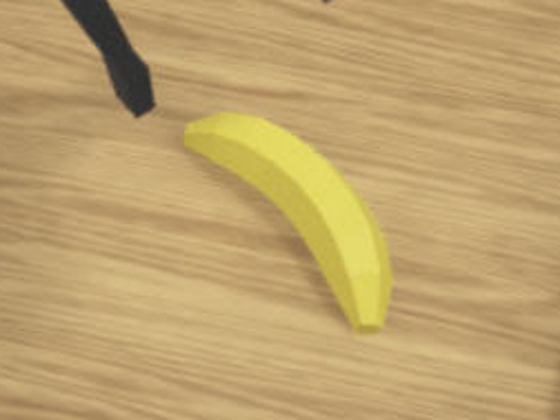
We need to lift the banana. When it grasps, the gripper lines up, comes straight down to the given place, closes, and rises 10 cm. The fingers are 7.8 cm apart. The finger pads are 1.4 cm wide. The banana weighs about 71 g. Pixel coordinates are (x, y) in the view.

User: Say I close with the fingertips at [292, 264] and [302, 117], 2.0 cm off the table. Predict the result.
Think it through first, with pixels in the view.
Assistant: Way in: clear.
The fingers overlap it by 0.9 cm from their tips.
They meet a corner or a slope.
That's too steep for friction to hold.
Answer: It slips out of the fingers as they lift.
